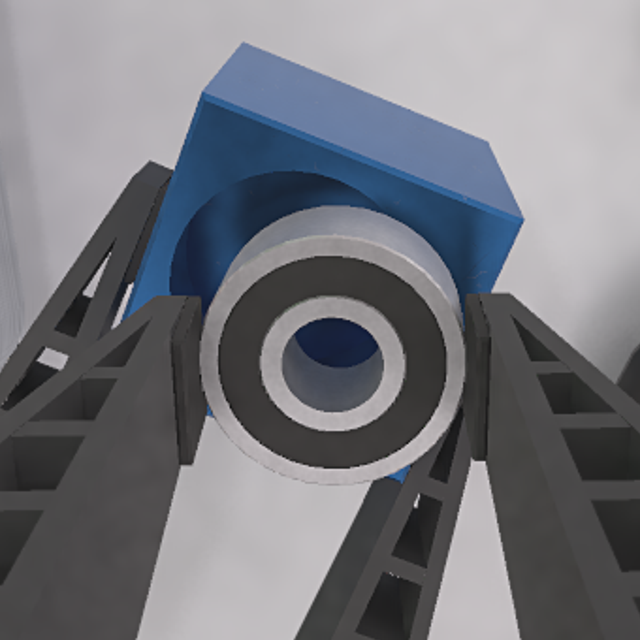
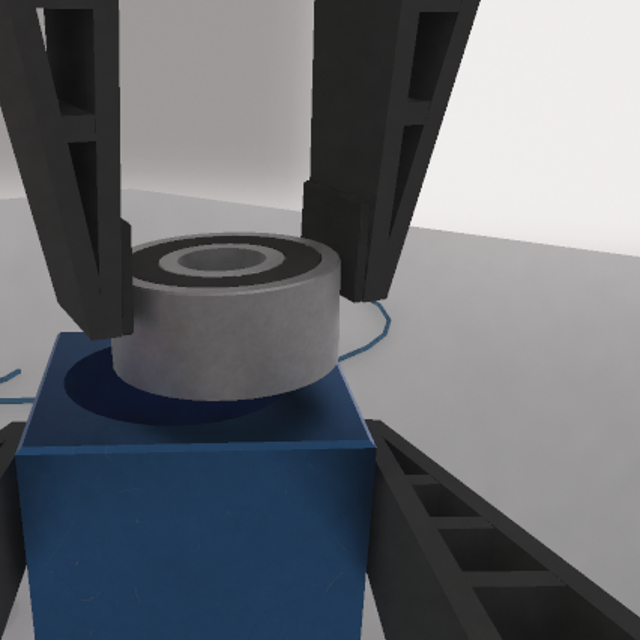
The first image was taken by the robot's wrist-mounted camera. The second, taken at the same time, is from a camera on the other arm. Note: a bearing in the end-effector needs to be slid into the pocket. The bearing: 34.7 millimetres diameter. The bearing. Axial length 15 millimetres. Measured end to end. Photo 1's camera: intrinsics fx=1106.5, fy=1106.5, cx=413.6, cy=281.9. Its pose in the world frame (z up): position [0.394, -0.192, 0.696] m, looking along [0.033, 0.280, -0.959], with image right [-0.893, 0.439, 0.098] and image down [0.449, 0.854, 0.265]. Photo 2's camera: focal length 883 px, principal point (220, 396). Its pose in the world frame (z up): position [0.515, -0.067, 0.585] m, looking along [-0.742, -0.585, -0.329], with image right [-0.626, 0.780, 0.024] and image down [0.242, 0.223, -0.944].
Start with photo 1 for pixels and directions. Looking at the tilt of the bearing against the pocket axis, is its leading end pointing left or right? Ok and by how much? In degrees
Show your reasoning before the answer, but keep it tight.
Leading end at (339, 324)
10 mm back along its center line: (335, 350)
If it were straight, that would be at (337, 352)
The difference has a component of 2.6 px left
At about 7.53 px/mm, that's 2.6 / 7.53 = 0.3 mm
Its back end leans asin(0.3 / 10) = 2° that way, so its leading end points right
So: 2 degrees right
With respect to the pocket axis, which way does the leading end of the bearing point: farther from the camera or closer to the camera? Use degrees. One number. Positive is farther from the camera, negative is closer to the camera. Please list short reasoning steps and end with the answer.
If it were straight, the bearing would be seen about 22° from end-on
It's seen about 20° from end-on
Its back end leans 22 - 20 = 2° closer to the camera, so its leading end points farther from the camera
So: 2
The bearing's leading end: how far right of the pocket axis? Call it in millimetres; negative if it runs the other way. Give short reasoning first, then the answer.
Leading end at (339, 324), pocket at (293, 290)
Gap along the axis ≈ 3.9 mm
Pushed straight in, it lands at (340, 315)
Its miss has a component of 49.7 px right
Scale that way ≈ 6.96 px/mm
Offset = 49.7 / 6.96 = 7.1 mm
So: 7.1
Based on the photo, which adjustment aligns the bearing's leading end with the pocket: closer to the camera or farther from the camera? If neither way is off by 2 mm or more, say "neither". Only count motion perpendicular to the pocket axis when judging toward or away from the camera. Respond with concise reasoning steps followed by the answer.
Photo 1: leading end at (339, 324), pocket at (293, 290)
Photo 2: leading end at (225, 355), pocket at (176, 376)
Let g be the gap along the axis, d the offset away from photo 1's camera, and s the offset to the right in photo 1
s ≈ 7.1 mm
In photo 1 it looks 3.6 mm out along the axis: 0.35 g + 0.94 d - 0.06 s = 3.6
In photo 2 it looks 3.1 mm out along the axis: 0.92 g - 0.38 d + 0.09 s = 3.1
Solving: g = 3.9 mm, d = 2.8 mm
So: closer
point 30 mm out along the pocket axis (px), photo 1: (276, 377)
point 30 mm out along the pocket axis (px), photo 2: (172, 183)
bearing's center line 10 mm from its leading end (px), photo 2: (223, 293)
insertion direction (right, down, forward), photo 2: [0.00, 0.91, 0.41]
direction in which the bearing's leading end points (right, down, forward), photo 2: [0.04, 0.92, 0.40]
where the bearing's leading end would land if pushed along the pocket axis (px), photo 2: (225, 378)
